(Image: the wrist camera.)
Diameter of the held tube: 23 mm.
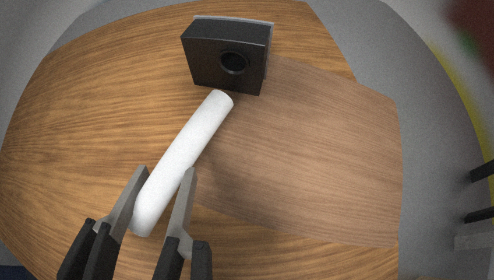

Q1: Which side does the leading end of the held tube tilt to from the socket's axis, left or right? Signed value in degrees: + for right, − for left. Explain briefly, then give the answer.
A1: Leading end at (222, 99)
50 mm back along its center line: (188, 145)
If it were straight, that would be at (202, 151)
The difference has a component of 16.2 px left
At about 1.3 px/mm, that's 16.2 / 1.3 = 12.5 mm
Its tail end leans asin(12.5 / 50) = 14° that way, so its leading end points right
Answer: +14
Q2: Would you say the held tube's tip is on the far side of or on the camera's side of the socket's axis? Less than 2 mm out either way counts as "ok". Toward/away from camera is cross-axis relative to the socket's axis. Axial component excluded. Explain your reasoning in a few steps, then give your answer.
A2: Leading end at (222, 99), socket at (232, 63)
Gap along the axis ≈ 32.7 mm
Pushed straight in, it lands at (232, 73)
Its miss has a component of 8.8 px away from the camera
Scale that way ≈ 0.72 px/mm
Offset = 8.8 / 0.72 = 12.2 mm
Answer: far side
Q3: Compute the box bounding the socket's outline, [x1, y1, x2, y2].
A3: [220, 54, 244, 72]
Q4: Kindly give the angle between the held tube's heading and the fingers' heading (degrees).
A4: 43°
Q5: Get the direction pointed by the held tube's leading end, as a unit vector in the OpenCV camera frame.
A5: [0.49, -0.79, 0.36]
